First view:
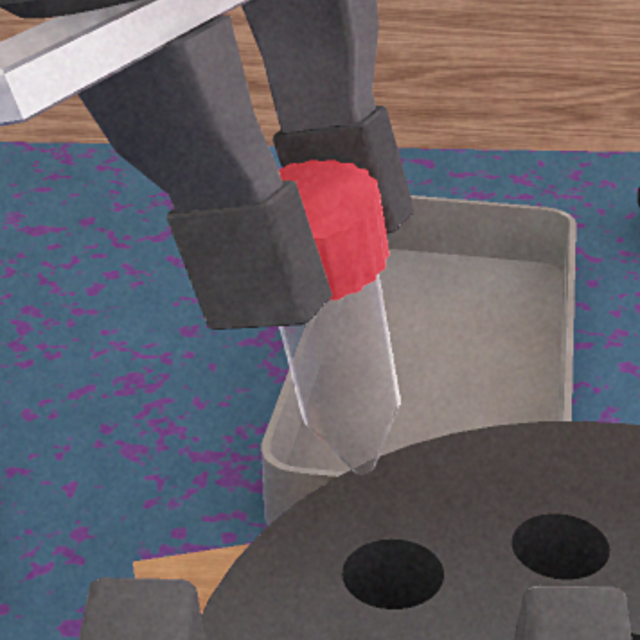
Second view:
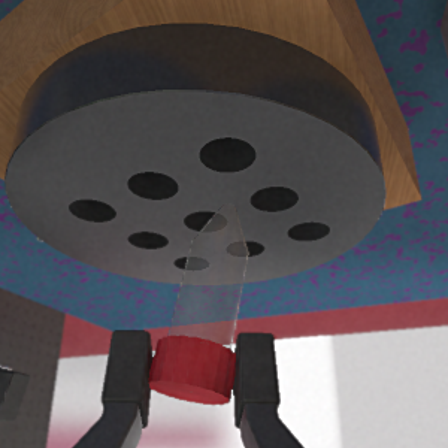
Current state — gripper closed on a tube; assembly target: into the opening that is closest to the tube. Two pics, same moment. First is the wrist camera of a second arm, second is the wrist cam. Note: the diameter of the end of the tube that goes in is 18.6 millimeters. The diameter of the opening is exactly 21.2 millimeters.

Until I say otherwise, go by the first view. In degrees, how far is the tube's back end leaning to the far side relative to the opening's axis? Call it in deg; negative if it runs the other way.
-8

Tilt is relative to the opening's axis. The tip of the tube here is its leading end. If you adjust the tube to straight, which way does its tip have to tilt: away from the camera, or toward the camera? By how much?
Toward the camera, 8 degrees

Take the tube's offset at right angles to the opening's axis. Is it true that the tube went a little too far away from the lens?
Yes

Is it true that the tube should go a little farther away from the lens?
No

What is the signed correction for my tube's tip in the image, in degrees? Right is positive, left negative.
-9°

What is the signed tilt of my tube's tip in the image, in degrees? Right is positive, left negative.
9°

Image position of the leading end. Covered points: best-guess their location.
[363, 466]

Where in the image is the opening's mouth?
[393, 573]

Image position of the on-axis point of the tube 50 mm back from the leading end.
[320, 262]

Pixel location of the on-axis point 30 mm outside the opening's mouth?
[396, 459]

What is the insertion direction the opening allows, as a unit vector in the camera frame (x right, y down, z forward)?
[-0.05, 0.81, 0.58]

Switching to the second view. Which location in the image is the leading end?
[228, 207]

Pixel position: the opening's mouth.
[227, 156]

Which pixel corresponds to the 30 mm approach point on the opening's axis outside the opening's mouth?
[227, 227]

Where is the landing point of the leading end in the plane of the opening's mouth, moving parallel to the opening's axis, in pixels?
[228, 144]

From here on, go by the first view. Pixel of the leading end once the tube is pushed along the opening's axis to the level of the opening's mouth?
[362, 564]

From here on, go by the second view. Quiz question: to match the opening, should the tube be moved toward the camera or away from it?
Away from it

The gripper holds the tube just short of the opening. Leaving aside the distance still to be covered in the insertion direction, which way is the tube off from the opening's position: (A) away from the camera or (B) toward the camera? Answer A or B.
B
